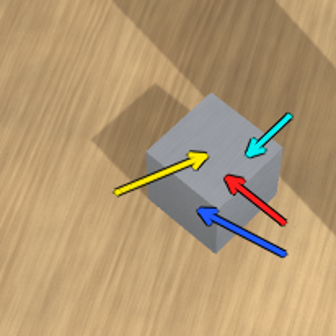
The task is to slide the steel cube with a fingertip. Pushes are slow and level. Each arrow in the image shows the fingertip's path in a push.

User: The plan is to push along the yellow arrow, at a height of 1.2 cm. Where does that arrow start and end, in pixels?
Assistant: From [116, 192] to [204, 156]

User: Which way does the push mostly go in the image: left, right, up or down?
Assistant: right

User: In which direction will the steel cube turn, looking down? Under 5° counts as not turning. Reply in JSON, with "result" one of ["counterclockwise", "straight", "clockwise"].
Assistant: {"result": "clockwise"}
